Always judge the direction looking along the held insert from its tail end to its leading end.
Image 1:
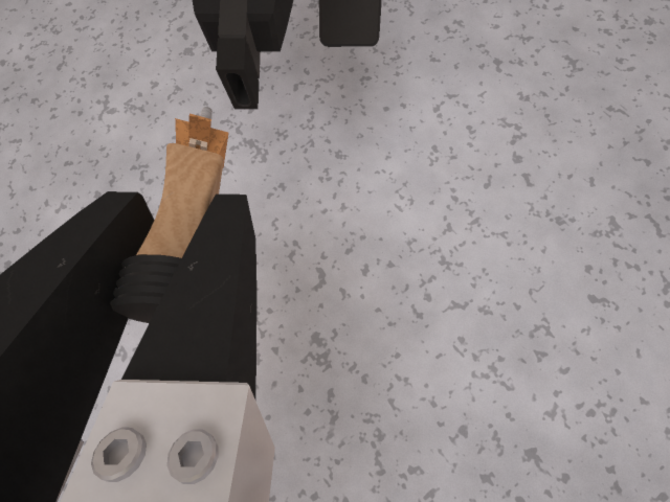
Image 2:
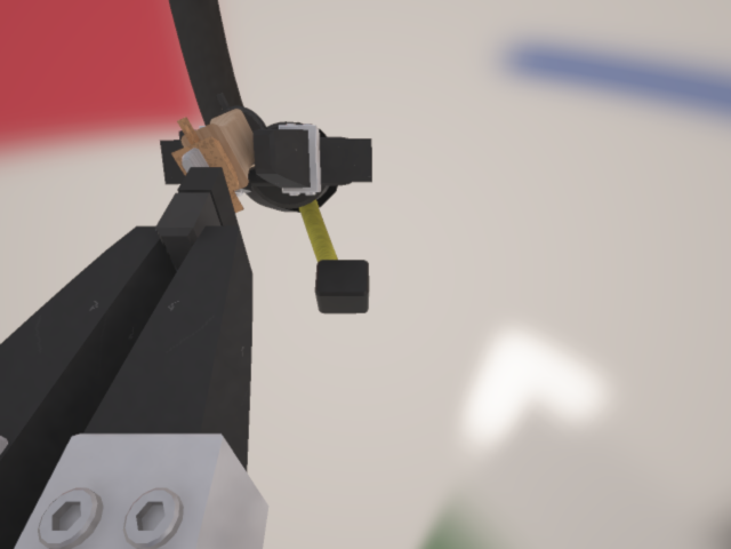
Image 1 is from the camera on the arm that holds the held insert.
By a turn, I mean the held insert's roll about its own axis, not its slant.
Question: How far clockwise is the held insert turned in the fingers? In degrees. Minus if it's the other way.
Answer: 20

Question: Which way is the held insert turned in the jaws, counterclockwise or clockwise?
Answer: clockwise
